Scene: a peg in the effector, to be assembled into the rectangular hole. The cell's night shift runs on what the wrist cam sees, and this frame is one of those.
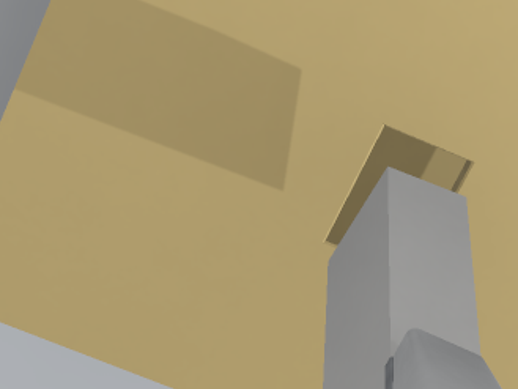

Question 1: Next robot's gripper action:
Swing the peg's rear end 11.0 degrees to the near side, pivoting on its leading end. Shift the peg 1.8 mm to the far side. Then push it straight in.
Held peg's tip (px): [396, 229]
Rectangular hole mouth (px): [397, 202]
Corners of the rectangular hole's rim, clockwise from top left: [384, 126], [471, 163], [410, 276], [325, 241]
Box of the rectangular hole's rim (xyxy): [325, 126, 471, 276]
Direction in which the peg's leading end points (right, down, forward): [0.00, -0.49, 0.87]
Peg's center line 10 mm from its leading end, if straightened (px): [398, 298]
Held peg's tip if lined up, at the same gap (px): [399, 249]
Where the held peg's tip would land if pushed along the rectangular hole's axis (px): [394, 184]
